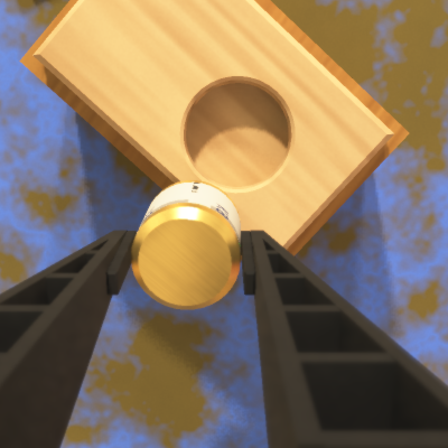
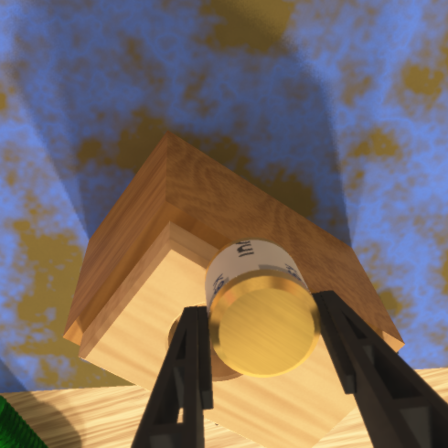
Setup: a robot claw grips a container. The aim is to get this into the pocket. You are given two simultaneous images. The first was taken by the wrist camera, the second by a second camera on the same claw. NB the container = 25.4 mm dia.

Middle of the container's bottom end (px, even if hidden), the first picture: (193, 224)
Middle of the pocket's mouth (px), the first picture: (237, 135)
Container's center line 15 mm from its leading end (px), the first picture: (189, 242)
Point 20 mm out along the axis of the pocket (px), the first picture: (238, 134)
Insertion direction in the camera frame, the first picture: [0.01, -0.15, 0.99]
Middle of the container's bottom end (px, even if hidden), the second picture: (250, 278)
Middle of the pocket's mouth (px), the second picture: (216, 342)
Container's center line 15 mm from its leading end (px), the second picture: (258, 303)
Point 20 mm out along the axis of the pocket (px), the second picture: (222, 394)
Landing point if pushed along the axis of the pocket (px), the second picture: (249, 271)
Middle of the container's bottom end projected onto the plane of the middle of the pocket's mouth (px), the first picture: (194, 223)

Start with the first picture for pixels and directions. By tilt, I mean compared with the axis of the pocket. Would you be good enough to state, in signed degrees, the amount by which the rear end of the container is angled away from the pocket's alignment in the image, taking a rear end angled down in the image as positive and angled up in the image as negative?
+11°

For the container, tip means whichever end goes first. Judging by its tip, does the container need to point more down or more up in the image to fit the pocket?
down

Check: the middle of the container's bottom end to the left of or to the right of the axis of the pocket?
Left

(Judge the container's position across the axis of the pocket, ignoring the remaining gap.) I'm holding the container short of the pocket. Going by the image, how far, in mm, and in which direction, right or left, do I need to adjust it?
12 mm, right

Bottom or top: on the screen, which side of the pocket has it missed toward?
bottom
